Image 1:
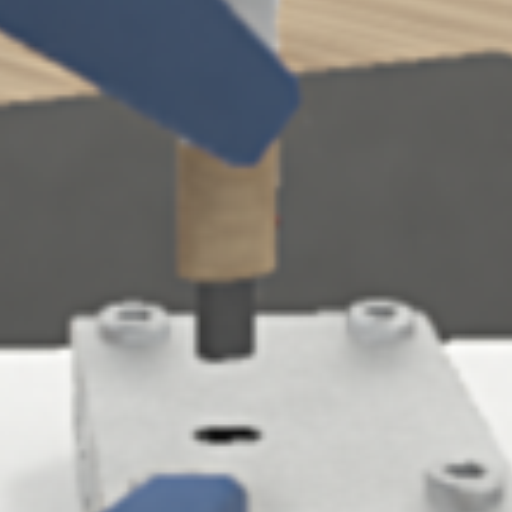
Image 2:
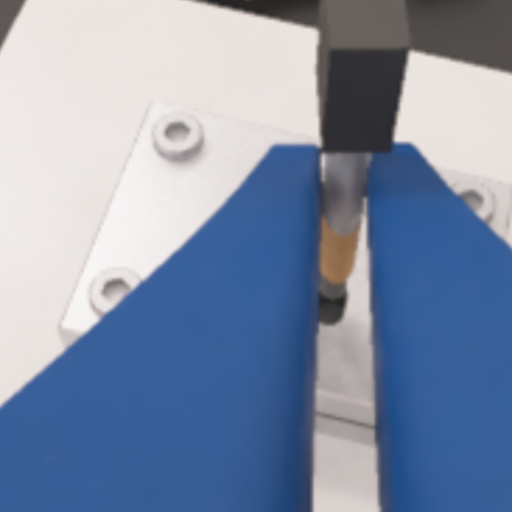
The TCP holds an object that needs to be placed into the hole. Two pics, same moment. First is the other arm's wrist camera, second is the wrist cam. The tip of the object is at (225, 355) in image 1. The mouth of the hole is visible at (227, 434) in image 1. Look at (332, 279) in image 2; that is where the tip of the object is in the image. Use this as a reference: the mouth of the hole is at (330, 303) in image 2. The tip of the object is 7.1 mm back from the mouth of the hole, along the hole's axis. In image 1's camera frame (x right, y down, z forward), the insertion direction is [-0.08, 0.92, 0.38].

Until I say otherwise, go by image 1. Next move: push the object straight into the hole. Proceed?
No. Roll the object 17 degrees clockwise, as seen from its upper end. Then slide it straight in.
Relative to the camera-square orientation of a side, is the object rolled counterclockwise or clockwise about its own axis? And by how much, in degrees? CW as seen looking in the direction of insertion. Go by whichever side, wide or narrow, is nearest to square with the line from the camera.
Hard to tell from this view: somewhere between 6 degrees clockwise and 29 degrees counterclockwise. I'd look again from closer, or from another side.
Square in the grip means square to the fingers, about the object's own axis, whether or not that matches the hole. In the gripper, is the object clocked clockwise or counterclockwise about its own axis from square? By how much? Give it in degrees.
counterclockwise, 4 degrees
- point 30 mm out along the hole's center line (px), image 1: (232, 82)
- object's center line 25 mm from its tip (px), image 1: (229, 55)
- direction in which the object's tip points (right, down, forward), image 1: [-0.08, 0.92, 0.38]
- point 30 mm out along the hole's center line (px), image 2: (346, 175)
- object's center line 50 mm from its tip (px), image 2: (365, 3)
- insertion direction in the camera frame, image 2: [-0.08, 0.54, 0.84]
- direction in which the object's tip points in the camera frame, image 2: [-0.08, 0.54, 0.84]
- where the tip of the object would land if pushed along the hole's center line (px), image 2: (328, 304)
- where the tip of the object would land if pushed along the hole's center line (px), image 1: (224, 434)
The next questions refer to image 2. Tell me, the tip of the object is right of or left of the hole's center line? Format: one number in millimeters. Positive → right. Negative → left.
0
